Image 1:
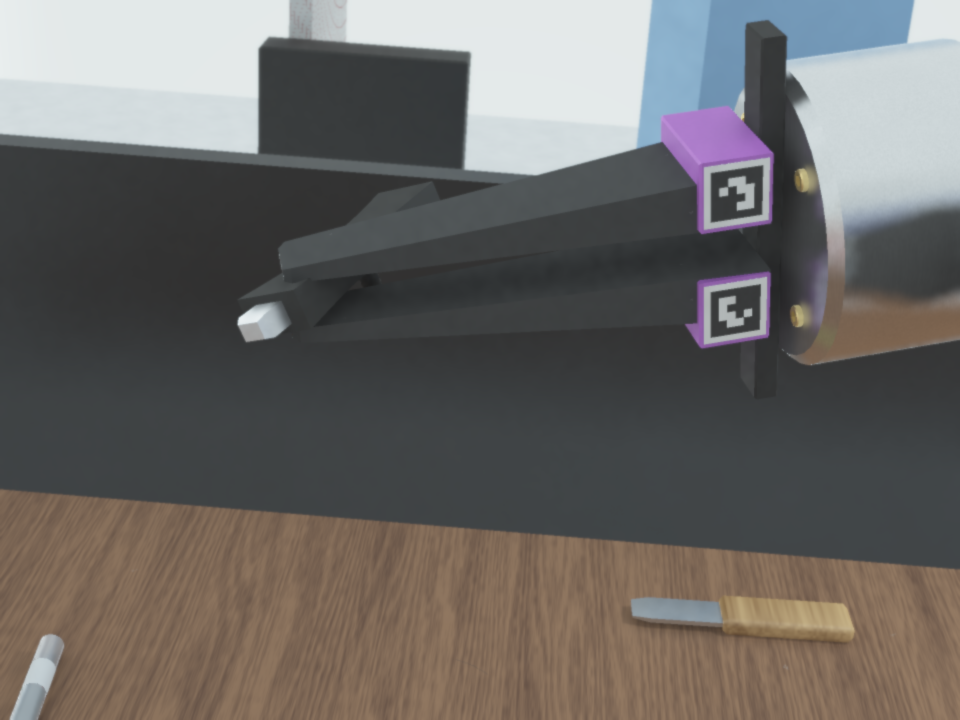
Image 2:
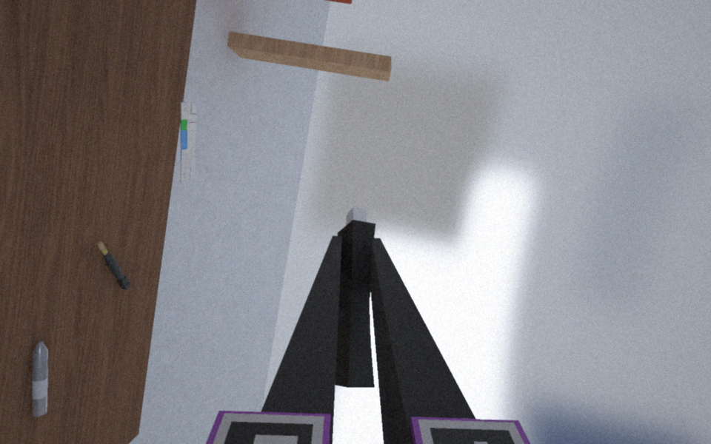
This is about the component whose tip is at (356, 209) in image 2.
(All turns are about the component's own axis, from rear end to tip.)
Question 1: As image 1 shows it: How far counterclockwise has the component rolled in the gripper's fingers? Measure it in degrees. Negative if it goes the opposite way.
20
